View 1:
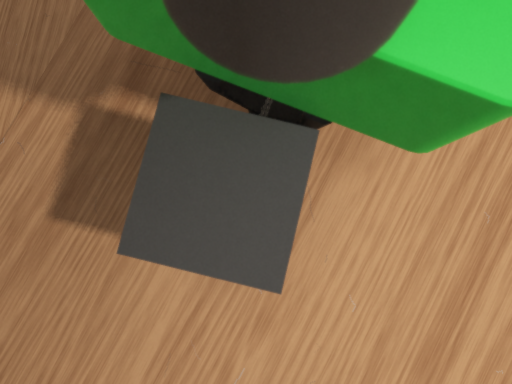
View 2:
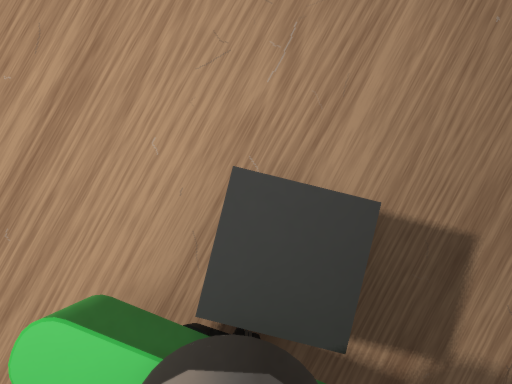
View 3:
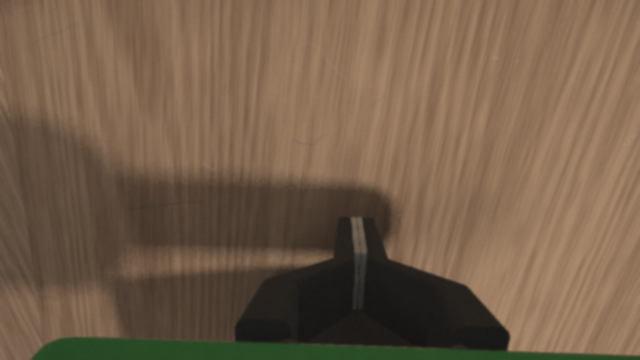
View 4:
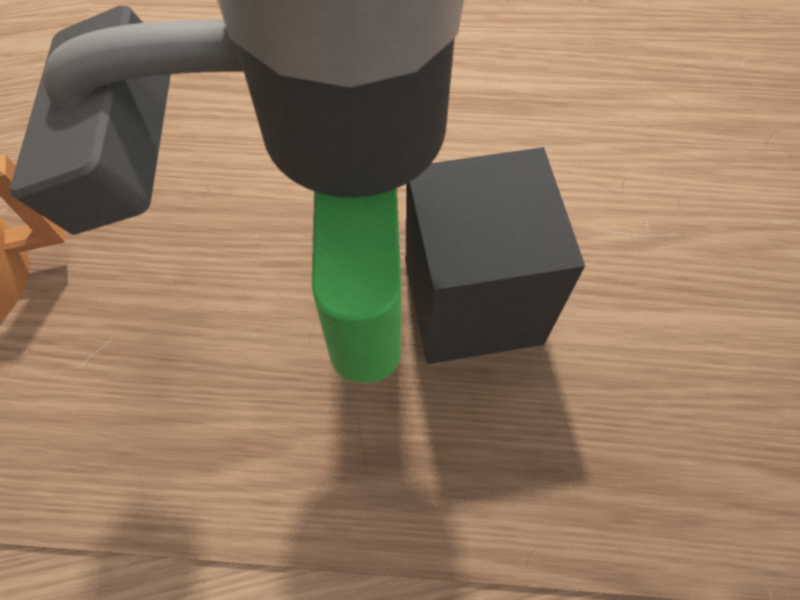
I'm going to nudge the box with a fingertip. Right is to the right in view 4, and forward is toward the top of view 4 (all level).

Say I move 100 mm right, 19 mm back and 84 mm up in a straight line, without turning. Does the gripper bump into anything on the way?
Yes
